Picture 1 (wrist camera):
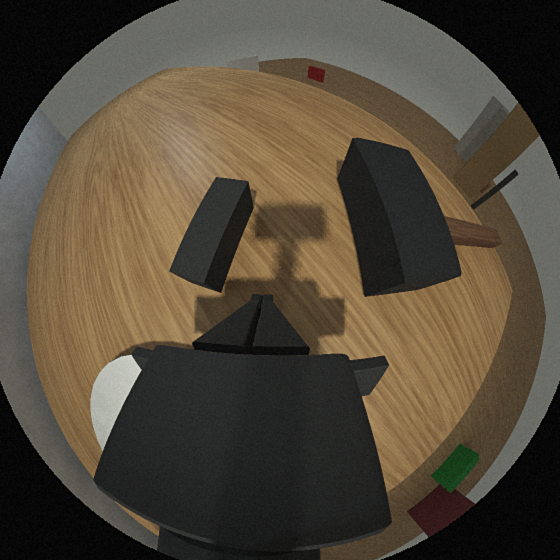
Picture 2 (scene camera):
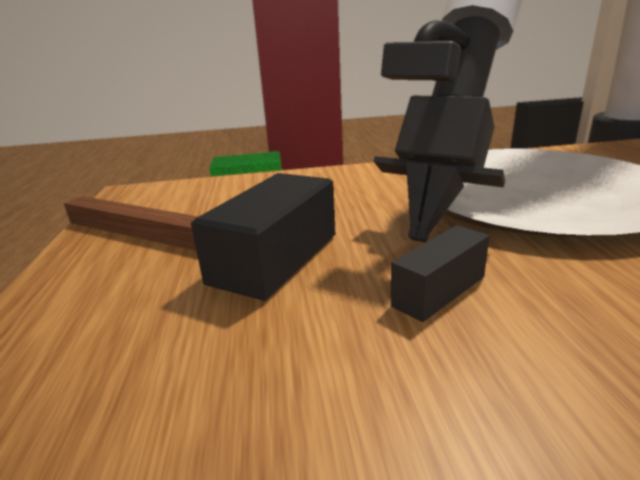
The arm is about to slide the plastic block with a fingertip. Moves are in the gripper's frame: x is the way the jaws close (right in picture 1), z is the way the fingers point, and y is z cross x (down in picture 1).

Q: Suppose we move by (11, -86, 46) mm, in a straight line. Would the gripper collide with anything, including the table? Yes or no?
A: No

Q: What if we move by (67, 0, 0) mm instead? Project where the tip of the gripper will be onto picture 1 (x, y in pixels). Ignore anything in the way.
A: (362, 301)

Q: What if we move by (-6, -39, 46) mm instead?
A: (259, 226)
